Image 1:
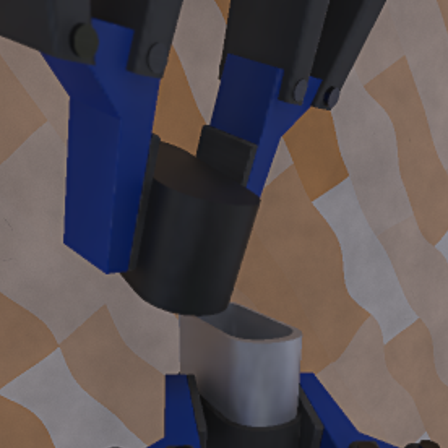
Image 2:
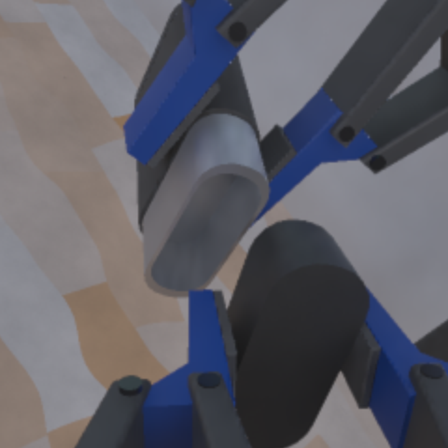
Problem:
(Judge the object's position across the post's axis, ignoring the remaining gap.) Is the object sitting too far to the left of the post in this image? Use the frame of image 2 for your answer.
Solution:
No
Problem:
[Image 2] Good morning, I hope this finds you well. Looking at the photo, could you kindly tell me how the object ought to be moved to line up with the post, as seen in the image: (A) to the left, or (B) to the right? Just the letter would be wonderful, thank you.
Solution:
A
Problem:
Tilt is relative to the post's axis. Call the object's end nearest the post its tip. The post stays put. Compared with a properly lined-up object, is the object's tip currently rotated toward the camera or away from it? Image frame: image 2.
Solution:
The tip is rotated 19° away from the camera.
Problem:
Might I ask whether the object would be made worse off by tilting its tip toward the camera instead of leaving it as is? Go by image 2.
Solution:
No
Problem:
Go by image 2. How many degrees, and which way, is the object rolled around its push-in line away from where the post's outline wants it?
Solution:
8° counterclockwise.
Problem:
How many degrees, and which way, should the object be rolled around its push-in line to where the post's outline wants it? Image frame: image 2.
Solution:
8° clockwise.
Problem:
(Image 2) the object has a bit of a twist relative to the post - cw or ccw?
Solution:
ccw
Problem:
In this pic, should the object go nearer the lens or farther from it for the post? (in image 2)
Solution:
Nearer
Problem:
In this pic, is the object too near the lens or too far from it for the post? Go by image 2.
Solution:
Too far
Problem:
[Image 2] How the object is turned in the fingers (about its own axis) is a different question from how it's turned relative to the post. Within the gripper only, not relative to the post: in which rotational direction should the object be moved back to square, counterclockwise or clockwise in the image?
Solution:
Counterclockwise
